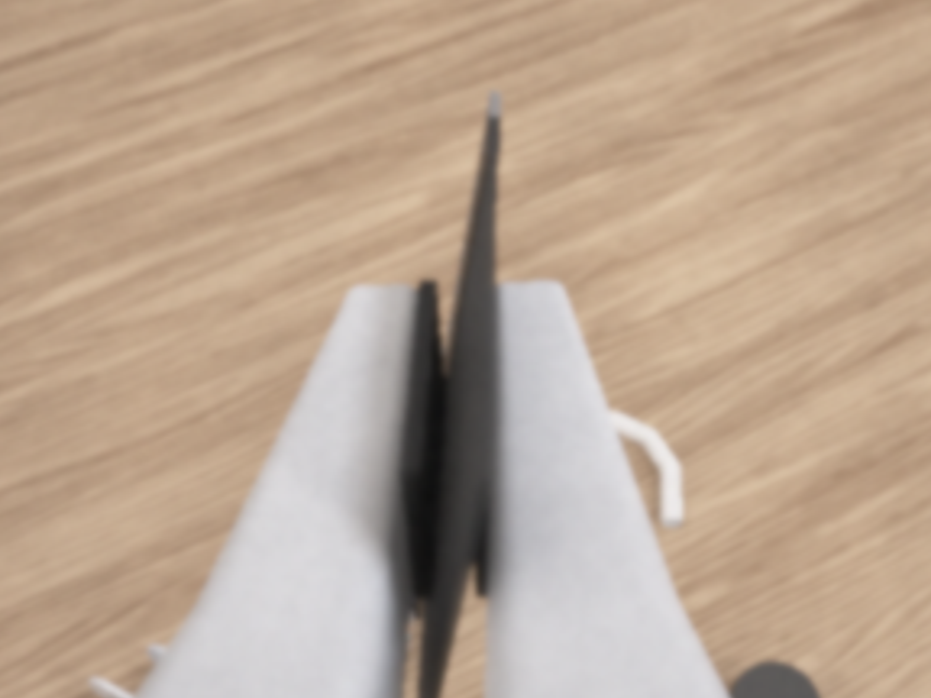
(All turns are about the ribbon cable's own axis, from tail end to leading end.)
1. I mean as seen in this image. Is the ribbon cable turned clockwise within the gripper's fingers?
yes
